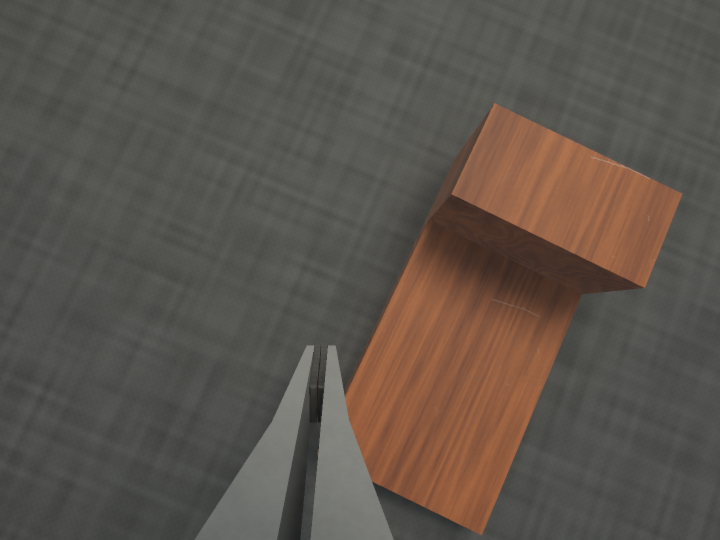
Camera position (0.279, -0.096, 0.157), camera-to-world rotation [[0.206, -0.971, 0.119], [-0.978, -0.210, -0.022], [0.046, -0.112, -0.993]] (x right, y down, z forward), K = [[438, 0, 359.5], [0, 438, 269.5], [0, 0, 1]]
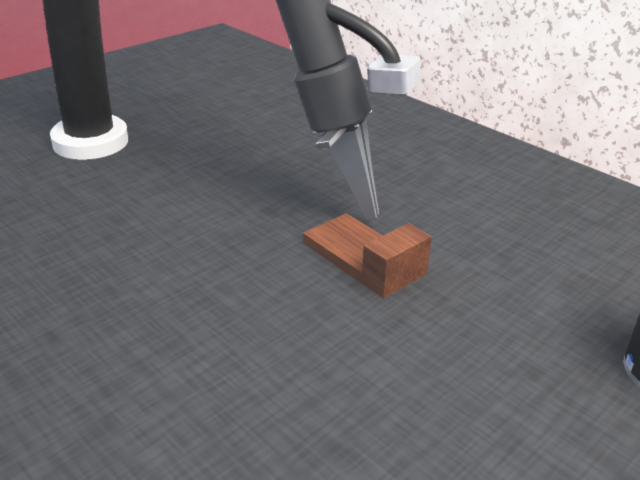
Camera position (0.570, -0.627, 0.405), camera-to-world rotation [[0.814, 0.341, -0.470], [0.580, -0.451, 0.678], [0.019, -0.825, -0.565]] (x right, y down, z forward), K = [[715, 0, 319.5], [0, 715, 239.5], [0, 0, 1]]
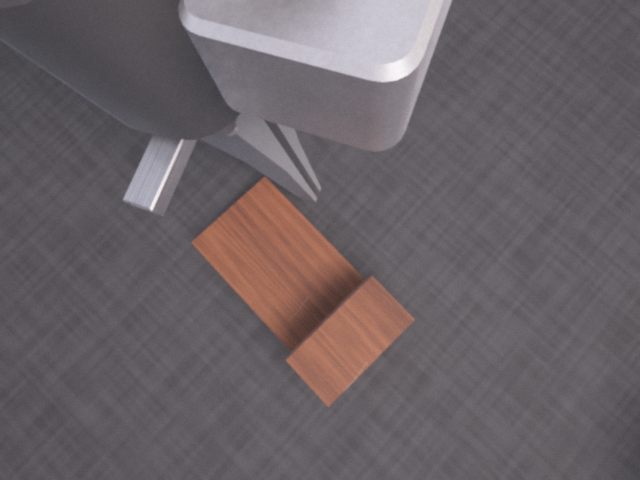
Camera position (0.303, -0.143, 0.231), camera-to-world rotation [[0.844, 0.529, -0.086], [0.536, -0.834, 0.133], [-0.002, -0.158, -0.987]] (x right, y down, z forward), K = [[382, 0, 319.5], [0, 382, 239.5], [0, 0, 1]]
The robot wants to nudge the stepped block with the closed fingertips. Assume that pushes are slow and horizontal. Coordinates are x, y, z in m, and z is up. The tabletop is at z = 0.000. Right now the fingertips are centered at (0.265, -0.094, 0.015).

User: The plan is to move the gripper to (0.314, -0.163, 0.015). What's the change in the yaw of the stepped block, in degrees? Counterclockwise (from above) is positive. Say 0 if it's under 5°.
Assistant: 0

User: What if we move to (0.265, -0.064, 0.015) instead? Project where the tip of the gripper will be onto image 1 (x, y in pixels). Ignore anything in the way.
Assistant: (230, 340)

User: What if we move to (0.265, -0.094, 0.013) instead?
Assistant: (321, 358)

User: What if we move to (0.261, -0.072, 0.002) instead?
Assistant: (258, 355)
